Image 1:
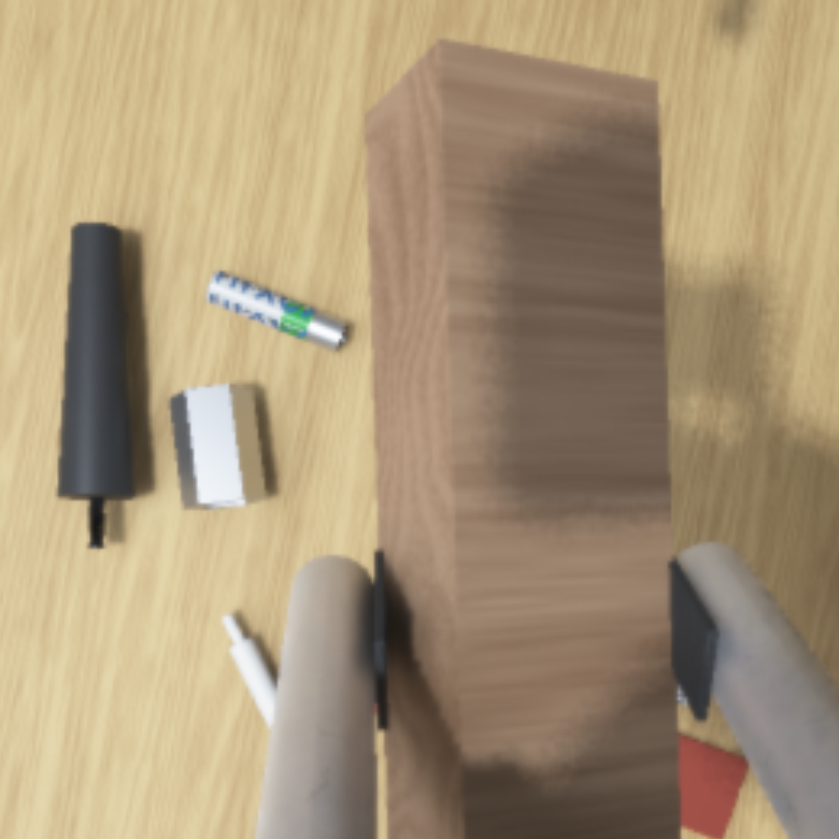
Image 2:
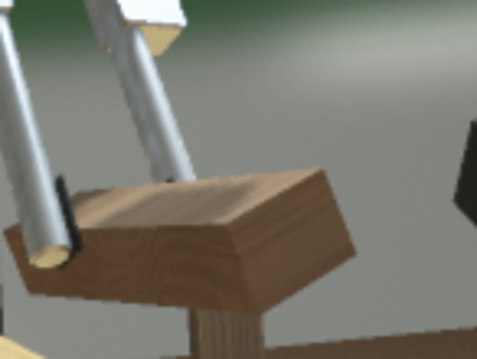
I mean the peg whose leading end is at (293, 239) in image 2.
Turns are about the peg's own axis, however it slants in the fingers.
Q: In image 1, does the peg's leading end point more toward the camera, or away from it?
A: away
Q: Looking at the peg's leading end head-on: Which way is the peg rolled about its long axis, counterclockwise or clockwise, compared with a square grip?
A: counterclockwise
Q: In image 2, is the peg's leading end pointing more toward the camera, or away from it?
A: toward
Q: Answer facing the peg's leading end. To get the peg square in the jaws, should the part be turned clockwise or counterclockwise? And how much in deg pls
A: clockwise, 25°
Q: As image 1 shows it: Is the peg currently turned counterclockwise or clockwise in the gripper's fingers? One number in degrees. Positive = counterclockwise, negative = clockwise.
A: -25
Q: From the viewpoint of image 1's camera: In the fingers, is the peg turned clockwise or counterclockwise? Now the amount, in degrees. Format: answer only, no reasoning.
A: clockwise, 25°
